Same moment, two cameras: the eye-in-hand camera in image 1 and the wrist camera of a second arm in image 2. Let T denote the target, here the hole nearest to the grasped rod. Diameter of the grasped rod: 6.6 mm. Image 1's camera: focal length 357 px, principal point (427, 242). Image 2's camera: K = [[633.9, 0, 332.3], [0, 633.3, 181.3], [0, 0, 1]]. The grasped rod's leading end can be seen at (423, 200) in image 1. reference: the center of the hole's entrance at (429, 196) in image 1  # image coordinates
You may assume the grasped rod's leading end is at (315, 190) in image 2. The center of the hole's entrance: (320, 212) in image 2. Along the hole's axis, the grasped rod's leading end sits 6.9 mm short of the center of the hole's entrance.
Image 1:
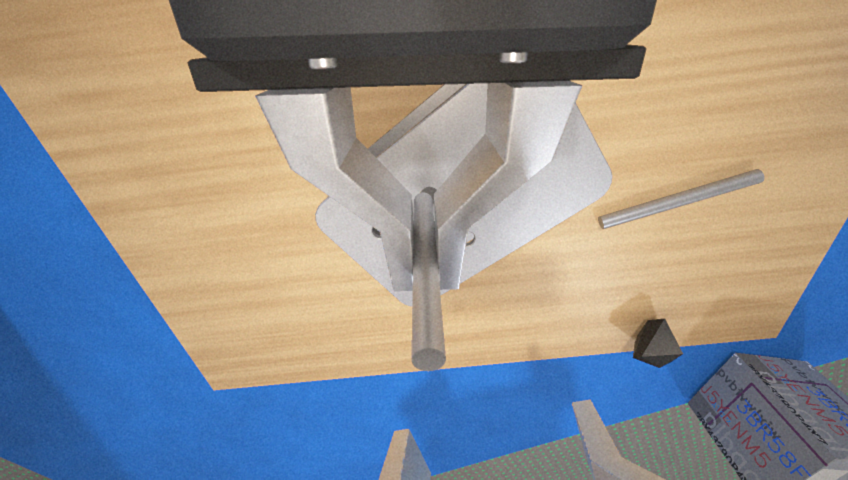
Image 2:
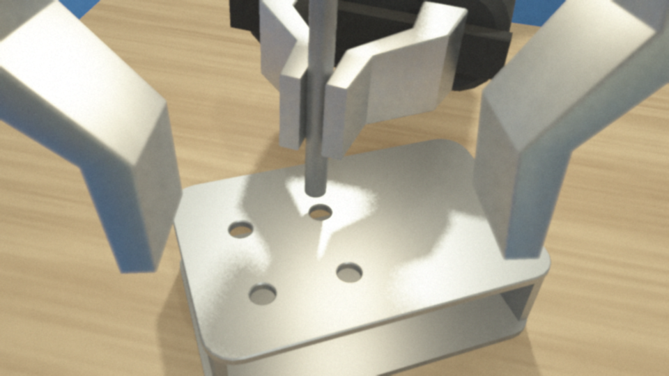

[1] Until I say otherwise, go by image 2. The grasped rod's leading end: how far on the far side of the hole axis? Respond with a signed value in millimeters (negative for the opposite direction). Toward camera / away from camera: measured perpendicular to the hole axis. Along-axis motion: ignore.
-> 2.0

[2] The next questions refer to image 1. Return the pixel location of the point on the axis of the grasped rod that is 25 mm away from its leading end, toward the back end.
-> (424, 237)

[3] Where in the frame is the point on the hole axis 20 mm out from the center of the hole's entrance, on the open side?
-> (431, 221)

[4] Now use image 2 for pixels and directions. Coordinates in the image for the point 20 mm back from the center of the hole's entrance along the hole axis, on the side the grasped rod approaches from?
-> (323, 161)

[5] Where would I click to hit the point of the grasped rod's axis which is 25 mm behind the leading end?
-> (318, 122)

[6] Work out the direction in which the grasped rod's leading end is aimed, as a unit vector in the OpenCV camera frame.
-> [-0.05, 0.74, 0.67]

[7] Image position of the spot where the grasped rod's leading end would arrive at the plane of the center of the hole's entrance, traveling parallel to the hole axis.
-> (314, 207)

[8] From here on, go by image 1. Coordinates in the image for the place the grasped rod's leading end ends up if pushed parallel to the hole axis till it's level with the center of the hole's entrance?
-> (422, 192)
